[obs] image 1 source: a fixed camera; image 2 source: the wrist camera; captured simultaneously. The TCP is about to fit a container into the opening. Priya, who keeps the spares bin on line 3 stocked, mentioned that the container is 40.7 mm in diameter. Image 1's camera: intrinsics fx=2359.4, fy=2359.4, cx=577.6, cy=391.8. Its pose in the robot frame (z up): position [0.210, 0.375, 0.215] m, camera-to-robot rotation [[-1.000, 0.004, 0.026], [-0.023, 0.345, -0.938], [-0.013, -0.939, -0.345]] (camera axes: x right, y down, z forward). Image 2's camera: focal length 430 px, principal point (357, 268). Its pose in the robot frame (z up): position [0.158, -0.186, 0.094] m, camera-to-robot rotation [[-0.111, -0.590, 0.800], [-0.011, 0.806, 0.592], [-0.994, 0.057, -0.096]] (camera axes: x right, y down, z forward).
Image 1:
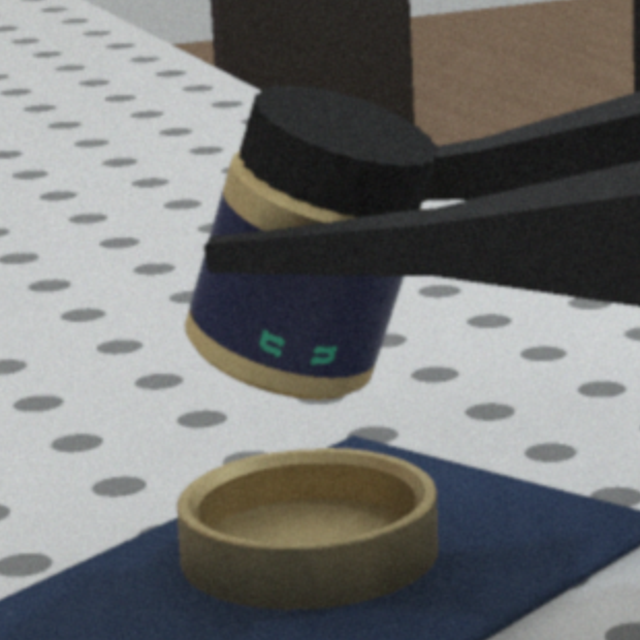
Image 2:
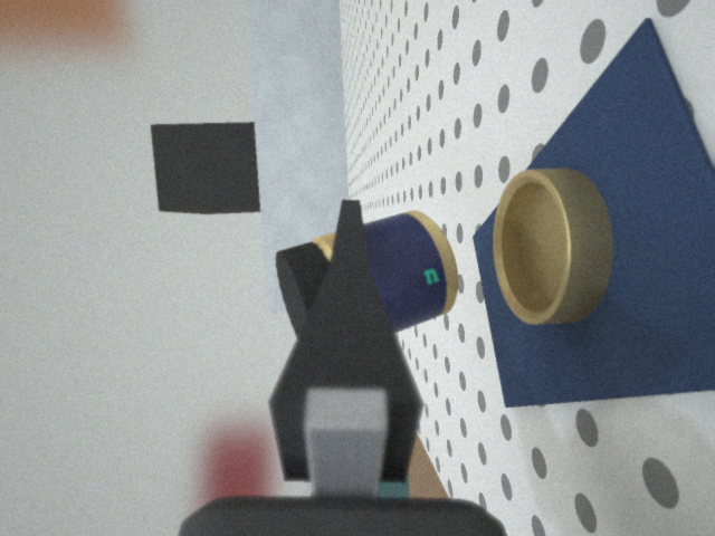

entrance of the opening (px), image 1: (306, 495)
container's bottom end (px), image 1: (276, 357)
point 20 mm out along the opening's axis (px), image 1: (302, 409)
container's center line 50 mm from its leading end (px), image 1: (342, 140)
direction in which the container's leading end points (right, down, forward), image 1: [-0.31, 0.87, 0.38]
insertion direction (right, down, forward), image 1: [0.01, 0.94, 0.34]
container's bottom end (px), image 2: (428, 261)
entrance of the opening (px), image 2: (524, 247)
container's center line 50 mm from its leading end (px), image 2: (303, 303)
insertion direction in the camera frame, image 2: [0.99, -0.06, 0.10]
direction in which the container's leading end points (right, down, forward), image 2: [0.90, -0.29, 0.32]
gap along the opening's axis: 34.2 mm
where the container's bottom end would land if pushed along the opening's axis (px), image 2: (516, 256)
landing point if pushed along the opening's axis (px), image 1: (285, 506)

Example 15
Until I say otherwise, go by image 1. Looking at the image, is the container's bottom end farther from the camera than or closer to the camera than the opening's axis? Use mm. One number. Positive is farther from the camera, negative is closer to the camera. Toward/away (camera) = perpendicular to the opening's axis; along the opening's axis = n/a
-5.9

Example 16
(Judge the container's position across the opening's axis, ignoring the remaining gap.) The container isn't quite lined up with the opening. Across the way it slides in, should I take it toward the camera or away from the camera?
away

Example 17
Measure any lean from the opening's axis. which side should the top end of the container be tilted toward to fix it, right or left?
left

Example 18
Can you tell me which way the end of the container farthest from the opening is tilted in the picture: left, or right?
Right

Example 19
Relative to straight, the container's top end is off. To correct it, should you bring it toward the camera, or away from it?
away

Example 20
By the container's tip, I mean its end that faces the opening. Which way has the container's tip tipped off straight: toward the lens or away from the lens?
Away from the lens, by 6°.

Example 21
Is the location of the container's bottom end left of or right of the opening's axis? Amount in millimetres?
left, 4.7 mm
